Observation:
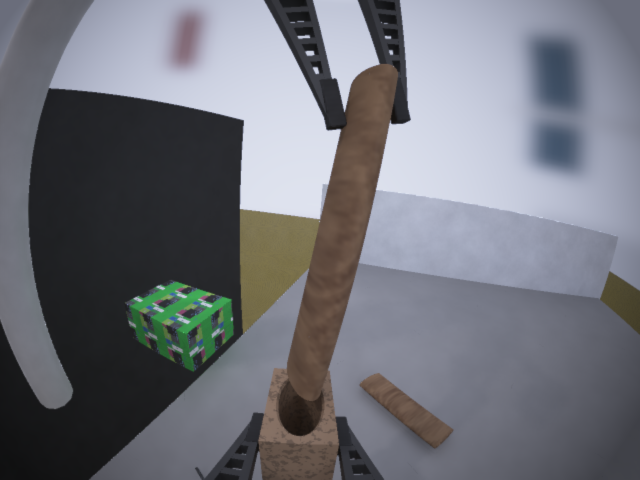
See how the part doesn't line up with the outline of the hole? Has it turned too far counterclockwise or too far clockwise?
counterclockwise

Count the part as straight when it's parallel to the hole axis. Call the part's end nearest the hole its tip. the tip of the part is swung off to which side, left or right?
left

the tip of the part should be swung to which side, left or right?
right

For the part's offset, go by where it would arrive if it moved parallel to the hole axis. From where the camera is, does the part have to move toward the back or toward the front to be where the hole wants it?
front

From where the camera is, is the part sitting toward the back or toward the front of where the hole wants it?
back

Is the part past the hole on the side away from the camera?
Yes

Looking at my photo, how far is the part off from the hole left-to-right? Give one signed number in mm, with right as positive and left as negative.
+0.7 mm
